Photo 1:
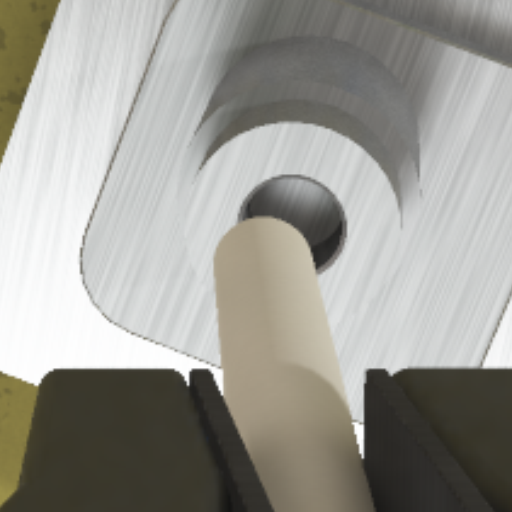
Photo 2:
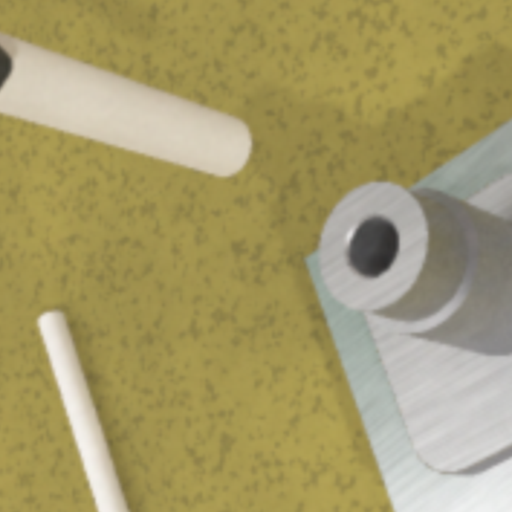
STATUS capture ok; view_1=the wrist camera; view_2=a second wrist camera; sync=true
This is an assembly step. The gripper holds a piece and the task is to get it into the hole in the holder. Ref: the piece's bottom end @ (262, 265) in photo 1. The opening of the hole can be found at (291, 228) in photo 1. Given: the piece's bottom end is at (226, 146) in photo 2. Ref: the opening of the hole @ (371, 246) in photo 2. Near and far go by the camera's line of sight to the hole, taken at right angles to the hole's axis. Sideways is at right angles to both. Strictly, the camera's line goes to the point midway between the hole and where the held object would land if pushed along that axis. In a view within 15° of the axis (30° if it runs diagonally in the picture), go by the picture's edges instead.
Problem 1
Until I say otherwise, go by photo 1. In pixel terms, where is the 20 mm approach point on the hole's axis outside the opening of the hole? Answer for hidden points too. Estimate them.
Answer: (281, 276)

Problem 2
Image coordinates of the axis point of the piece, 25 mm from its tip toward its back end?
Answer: (276, 349)

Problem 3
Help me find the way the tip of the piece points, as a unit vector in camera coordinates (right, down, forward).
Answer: [0.08, -0.18, 0.98]

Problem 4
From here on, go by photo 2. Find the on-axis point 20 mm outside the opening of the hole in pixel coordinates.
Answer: (299, 221)

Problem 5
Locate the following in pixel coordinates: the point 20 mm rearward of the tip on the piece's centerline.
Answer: (131, 115)

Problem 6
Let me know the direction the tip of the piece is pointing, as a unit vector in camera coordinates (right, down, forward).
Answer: [0.54, 0.02, 0.84]

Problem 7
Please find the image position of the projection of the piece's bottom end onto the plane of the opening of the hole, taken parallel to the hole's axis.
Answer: (395, 213)

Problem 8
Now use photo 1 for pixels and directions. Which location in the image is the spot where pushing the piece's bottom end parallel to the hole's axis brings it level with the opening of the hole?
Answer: (287, 162)

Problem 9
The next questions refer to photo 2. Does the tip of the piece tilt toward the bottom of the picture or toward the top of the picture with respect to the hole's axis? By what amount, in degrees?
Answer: Up, 2°

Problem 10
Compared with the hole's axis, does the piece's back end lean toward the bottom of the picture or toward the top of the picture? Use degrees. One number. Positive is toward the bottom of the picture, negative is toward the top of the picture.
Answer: 2

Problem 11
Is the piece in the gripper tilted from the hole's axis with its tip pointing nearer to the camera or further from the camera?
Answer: Further

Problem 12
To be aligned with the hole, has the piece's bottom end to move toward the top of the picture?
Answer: No

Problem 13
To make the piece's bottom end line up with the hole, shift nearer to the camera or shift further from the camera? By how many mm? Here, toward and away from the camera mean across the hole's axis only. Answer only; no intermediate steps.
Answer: Further, 2 mm

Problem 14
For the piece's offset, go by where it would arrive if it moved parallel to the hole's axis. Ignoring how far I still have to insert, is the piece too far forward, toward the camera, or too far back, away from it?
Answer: It's too far forward.
